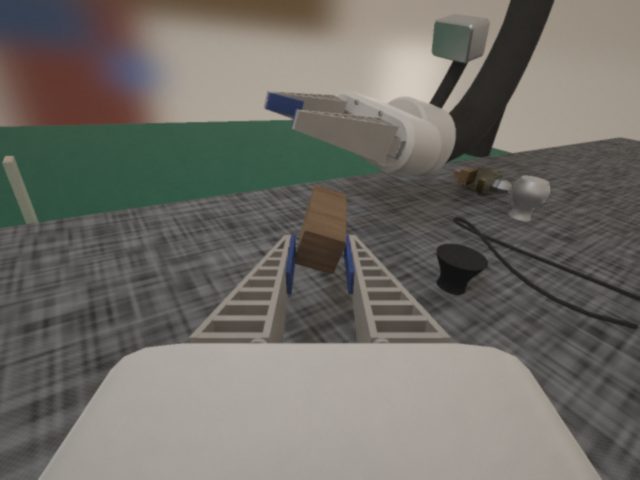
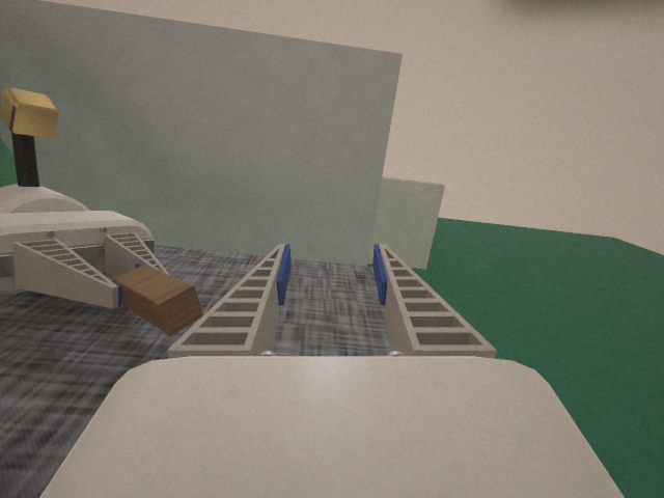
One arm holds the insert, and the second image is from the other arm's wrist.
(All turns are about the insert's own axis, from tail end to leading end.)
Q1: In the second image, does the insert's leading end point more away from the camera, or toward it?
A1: toward
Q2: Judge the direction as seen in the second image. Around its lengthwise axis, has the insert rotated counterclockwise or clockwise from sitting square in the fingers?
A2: counterclockwise
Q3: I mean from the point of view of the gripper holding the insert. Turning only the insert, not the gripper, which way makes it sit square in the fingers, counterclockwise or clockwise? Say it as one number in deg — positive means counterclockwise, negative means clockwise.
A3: 17
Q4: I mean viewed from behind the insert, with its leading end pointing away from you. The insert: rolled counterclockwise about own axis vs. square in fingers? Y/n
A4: no
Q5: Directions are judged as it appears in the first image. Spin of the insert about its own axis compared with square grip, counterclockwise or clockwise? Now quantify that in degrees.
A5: clockwise, 17°
